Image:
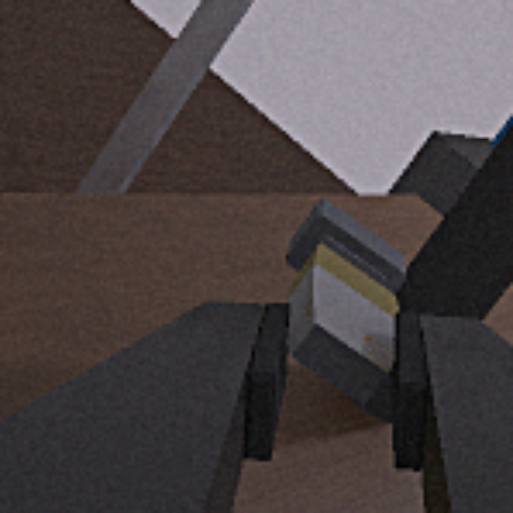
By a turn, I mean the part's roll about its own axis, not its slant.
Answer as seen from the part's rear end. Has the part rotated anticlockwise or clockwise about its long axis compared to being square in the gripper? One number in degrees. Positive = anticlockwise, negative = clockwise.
-32
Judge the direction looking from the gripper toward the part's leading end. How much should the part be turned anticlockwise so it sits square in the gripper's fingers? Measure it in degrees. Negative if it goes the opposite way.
32
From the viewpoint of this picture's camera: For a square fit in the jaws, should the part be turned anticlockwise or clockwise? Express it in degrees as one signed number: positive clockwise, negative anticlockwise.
-32
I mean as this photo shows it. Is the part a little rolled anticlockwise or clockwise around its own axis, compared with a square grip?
Clockwise
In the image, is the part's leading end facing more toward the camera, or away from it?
Away
